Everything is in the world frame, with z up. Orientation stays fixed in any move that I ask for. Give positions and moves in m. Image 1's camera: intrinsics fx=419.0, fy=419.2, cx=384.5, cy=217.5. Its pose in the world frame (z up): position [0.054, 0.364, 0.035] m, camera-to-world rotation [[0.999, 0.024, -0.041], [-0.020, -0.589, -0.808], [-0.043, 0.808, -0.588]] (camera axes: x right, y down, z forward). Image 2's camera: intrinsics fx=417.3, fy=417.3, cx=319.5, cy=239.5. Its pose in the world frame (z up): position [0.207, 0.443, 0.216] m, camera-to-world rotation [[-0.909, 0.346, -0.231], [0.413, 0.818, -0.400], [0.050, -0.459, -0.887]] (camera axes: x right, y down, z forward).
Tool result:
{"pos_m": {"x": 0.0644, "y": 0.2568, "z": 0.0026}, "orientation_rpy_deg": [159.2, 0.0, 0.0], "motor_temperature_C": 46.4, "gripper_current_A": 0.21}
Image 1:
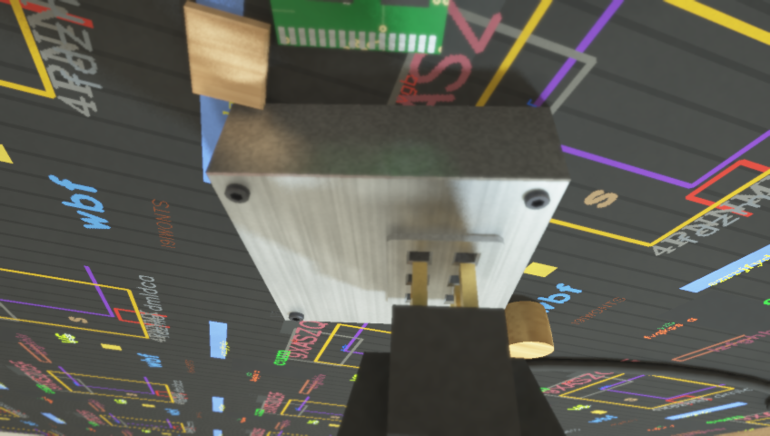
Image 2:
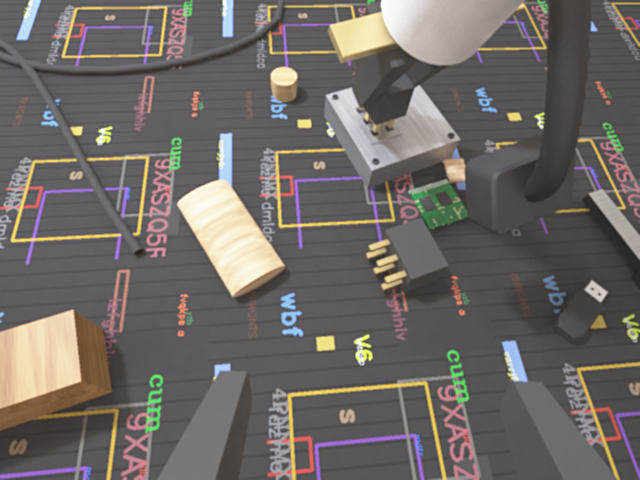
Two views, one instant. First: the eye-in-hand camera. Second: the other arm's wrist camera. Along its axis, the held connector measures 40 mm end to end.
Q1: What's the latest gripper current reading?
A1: 0.21 A
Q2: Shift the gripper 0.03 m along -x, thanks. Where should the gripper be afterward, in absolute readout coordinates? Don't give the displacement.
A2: {"x": 0.0344, "y": 0.2568, "z": 0.0026}
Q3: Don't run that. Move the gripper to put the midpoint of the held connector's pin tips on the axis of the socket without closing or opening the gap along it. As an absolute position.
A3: {"x": 0.0644, "y": 0.2568, "z": 0.0026}
